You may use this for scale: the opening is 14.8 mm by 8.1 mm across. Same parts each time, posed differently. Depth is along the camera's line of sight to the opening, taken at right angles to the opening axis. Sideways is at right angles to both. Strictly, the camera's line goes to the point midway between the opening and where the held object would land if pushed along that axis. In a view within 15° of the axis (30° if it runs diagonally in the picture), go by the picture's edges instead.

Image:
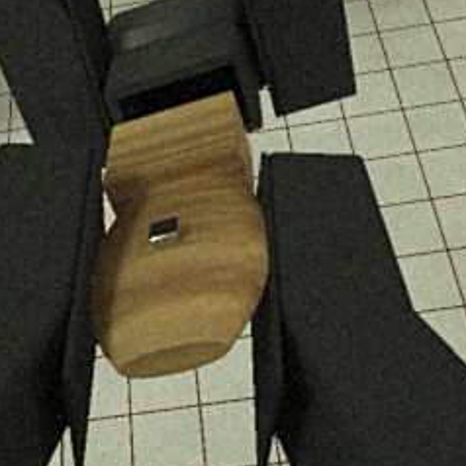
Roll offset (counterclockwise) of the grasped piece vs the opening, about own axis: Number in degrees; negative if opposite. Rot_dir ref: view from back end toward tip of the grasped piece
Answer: 0
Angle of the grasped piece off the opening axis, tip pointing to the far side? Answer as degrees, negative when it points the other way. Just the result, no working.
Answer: 0
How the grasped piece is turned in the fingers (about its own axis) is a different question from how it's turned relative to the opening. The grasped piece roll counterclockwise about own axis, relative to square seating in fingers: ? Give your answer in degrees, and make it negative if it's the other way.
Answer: 20
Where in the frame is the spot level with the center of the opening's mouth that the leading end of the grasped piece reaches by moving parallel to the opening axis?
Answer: (183, 110)

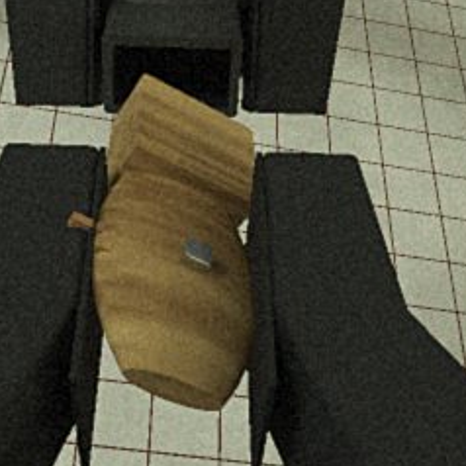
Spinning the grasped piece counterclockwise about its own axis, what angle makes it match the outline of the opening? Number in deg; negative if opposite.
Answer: 29
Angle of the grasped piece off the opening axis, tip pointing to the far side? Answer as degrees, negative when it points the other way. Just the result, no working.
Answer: -7
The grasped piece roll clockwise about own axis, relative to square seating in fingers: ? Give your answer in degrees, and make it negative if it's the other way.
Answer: 29
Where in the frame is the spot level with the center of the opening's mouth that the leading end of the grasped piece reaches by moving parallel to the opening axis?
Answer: (184, 77)

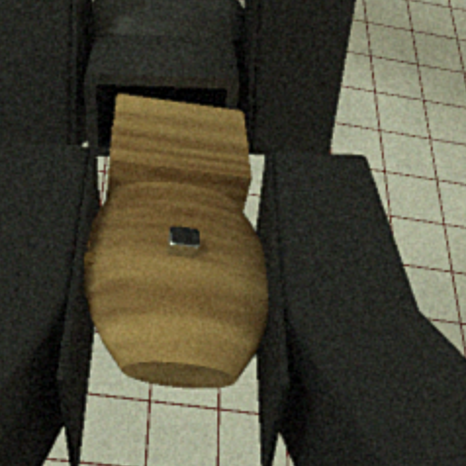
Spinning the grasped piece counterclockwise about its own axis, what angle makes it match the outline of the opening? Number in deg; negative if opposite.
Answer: 8
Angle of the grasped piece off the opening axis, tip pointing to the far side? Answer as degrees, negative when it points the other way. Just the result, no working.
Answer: -3
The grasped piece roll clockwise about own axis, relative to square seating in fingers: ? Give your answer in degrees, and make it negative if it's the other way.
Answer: 8
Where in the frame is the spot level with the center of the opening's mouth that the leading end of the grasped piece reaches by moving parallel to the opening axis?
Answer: (175, 124)

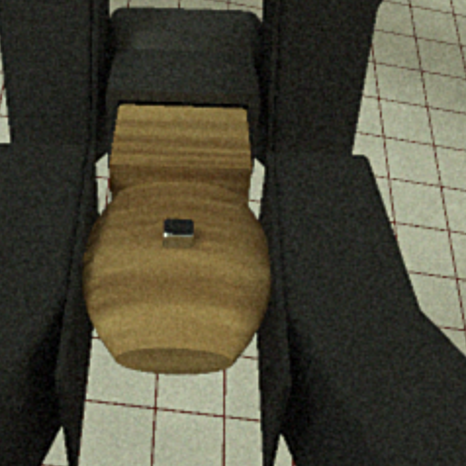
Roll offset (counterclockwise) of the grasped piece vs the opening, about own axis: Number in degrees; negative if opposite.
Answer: 0
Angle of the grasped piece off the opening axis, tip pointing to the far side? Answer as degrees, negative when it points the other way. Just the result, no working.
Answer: 0
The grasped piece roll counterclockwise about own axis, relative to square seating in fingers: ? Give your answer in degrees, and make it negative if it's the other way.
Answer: 0
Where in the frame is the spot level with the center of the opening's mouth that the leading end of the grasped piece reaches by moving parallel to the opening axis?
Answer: (181, 134)

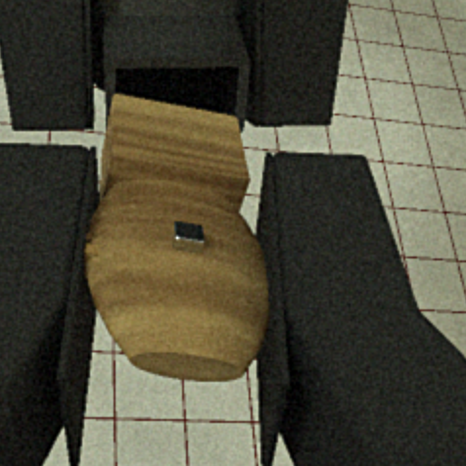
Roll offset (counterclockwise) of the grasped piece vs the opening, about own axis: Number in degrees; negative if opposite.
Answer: -12
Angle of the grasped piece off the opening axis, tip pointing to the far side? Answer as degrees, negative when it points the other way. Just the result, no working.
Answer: 3
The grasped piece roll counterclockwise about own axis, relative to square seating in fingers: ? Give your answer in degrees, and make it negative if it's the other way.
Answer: -12
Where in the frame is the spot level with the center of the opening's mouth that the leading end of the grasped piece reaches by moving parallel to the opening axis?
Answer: (163, 99)

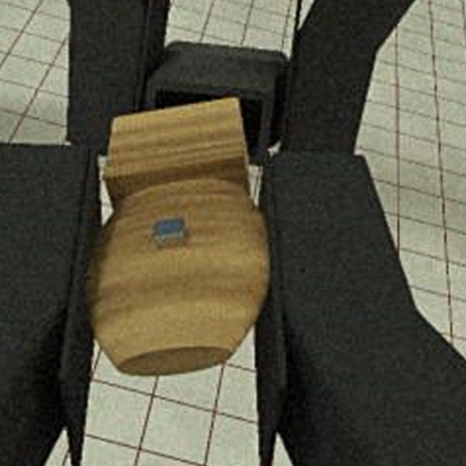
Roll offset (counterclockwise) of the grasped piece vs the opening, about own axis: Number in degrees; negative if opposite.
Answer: 14
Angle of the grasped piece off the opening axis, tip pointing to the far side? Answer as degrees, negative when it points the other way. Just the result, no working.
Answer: -8
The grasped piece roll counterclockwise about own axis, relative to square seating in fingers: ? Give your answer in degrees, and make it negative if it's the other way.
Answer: 13
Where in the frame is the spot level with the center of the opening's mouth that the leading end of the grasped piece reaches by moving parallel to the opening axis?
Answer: (203, 95)

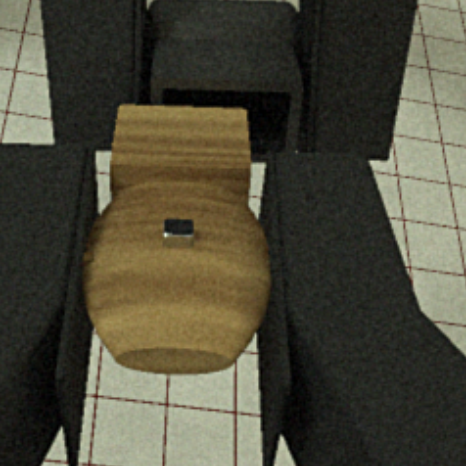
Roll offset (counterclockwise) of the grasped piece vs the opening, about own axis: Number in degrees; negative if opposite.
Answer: 0
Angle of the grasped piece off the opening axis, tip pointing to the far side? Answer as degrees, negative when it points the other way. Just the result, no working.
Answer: 0
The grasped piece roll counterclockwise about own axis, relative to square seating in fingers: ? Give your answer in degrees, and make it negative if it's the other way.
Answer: 0
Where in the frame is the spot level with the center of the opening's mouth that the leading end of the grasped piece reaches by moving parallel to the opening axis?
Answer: (182, 127)

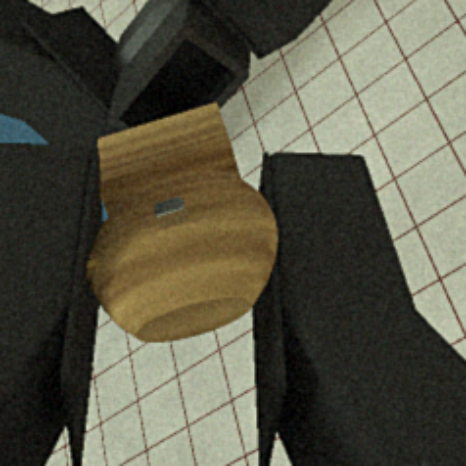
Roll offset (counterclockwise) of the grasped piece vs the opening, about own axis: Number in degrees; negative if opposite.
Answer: -36
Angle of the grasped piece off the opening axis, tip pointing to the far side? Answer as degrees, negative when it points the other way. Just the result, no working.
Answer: 14
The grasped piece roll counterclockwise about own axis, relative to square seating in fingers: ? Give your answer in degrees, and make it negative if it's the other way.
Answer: 18
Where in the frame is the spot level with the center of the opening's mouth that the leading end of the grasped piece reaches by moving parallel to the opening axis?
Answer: (175, 96)
